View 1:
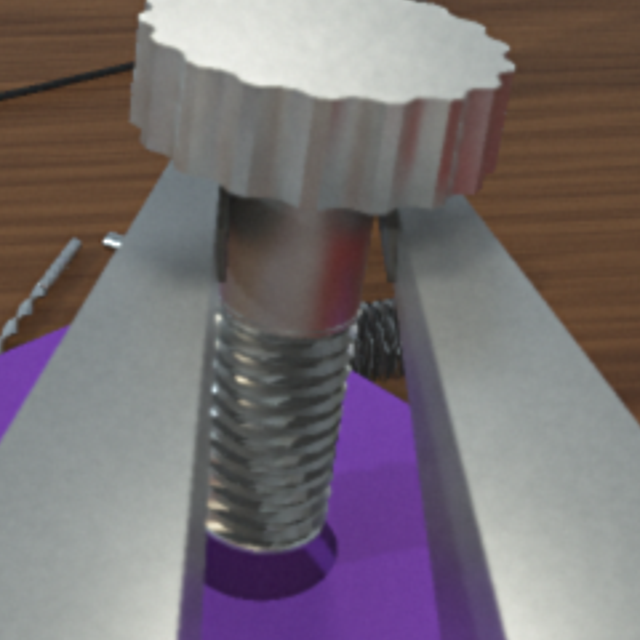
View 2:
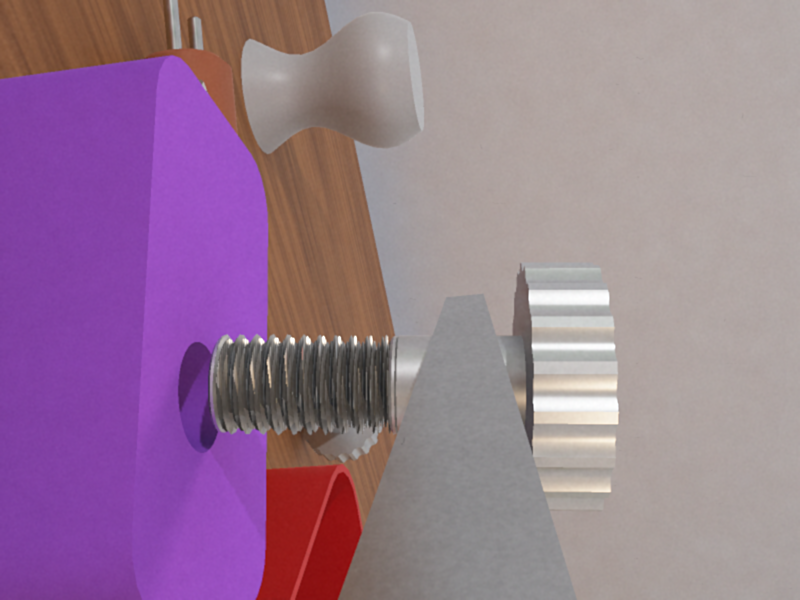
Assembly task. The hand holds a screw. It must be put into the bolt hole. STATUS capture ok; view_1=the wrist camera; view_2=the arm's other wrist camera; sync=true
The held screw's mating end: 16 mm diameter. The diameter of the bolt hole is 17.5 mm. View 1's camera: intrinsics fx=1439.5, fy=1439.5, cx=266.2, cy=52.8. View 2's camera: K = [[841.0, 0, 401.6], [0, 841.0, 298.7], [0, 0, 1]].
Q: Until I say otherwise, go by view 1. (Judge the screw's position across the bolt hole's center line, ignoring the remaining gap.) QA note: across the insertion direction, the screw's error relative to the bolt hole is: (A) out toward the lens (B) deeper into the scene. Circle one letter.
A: B
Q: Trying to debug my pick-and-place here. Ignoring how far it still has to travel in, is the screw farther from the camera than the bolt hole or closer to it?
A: Farther
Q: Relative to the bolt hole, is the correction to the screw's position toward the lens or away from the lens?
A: Toward the lens
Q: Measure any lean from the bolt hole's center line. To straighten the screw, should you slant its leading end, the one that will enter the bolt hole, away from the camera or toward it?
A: away
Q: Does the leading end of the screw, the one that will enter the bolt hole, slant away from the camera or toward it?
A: toward
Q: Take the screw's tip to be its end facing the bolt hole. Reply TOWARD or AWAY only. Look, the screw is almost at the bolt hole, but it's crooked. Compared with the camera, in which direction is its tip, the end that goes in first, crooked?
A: TOWARD
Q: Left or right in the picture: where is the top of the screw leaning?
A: Right
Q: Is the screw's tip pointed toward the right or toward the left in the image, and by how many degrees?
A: Toward the left, 7°
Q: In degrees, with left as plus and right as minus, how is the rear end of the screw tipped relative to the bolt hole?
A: -7°
